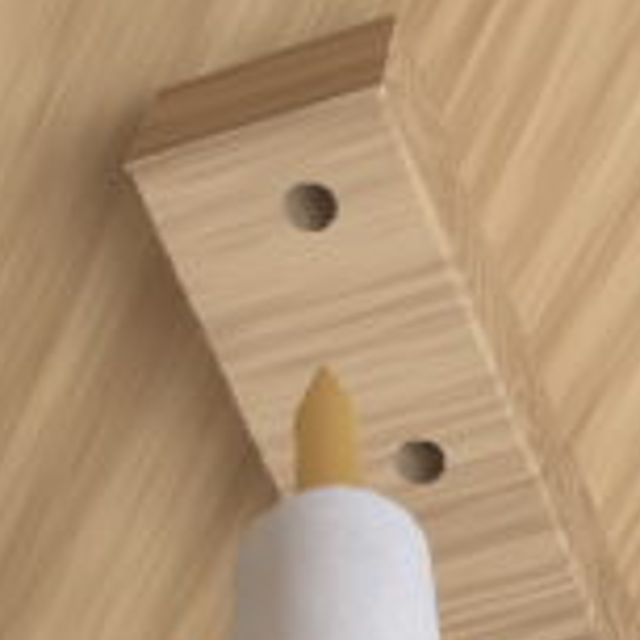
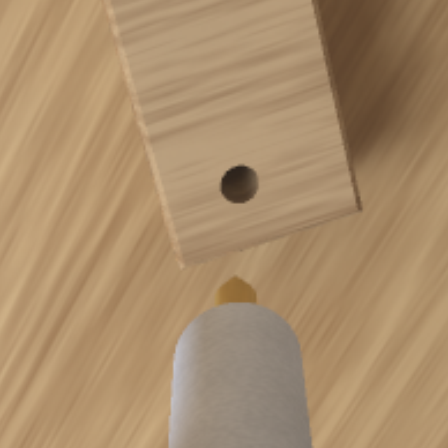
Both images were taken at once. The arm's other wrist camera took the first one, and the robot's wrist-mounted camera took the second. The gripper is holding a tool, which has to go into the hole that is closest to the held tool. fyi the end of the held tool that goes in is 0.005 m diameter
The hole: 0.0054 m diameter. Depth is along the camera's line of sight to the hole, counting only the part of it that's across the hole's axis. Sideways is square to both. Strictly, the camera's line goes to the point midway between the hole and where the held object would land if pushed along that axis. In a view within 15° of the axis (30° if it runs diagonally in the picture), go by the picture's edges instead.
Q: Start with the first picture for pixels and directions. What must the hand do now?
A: Tilt the tool's back end 7° to the left and 2° away from the viewer, pivoting on its tip. Shift the tool 4 mm to the left and 3 mm away from the viewer. Then push it straight in.
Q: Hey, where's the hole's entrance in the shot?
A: [309, 207]
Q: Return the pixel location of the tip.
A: [324, 368]
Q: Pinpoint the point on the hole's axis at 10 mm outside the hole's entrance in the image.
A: [296, 258]
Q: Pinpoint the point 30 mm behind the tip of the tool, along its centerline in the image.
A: [333, 607]
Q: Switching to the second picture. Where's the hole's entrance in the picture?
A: [239, 184]
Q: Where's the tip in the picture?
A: [235, 278]
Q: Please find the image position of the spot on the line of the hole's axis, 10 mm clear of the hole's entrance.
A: [251, 206]
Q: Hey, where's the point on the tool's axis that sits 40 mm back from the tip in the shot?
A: [238, 416]
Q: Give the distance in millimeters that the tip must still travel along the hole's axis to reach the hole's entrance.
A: 32 mm
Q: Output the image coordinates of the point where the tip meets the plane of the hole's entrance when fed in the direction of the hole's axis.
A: [201, 200]
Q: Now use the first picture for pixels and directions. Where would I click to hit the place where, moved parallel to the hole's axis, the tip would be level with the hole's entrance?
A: [362, 186]
